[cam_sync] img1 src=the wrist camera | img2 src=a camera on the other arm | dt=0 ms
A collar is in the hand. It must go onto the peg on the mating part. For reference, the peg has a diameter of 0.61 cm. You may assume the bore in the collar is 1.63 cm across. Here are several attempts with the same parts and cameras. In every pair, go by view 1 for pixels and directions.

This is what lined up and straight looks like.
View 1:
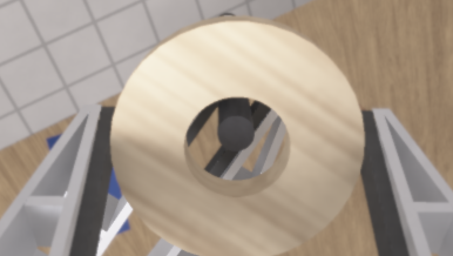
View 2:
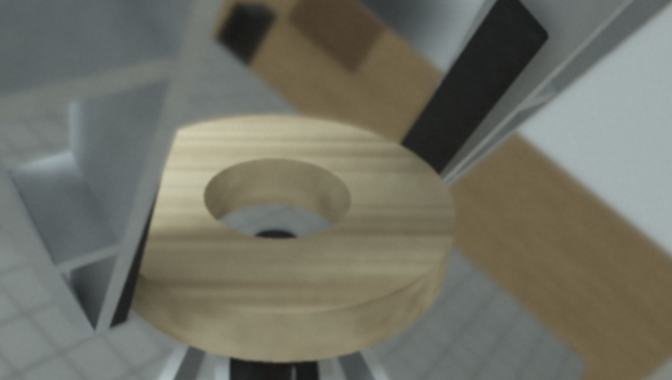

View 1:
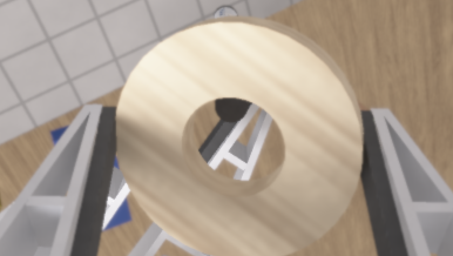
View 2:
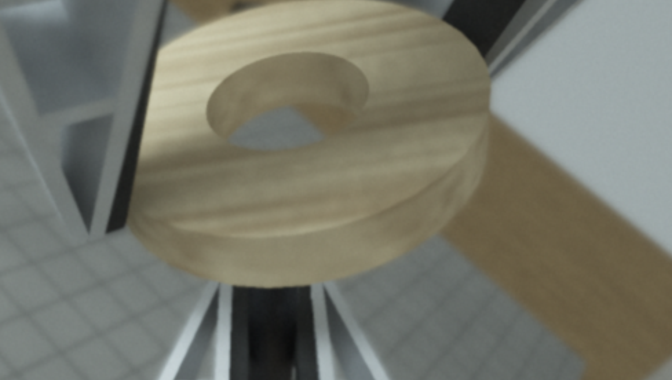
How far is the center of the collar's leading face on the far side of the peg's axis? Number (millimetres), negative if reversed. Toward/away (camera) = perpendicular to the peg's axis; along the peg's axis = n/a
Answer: 1.1

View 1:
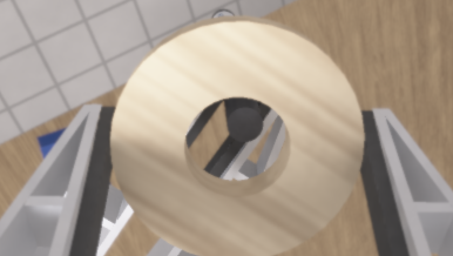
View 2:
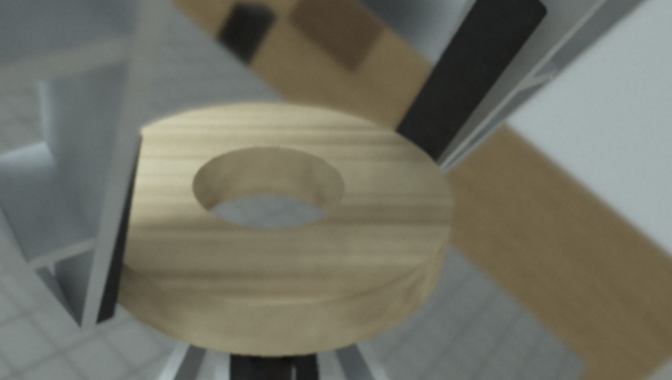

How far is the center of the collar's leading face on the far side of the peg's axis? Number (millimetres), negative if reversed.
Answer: 0.4

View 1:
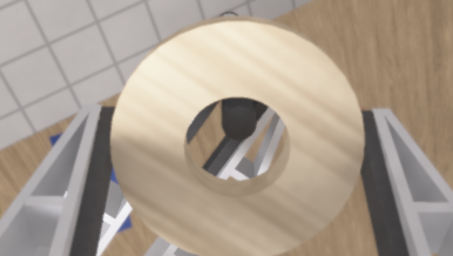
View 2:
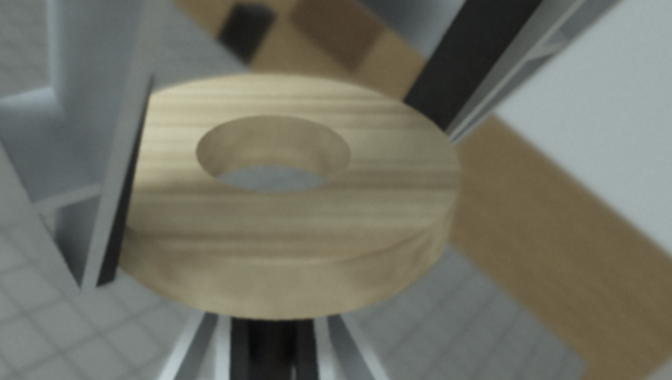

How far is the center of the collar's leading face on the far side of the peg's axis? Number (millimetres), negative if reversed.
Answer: -0.2
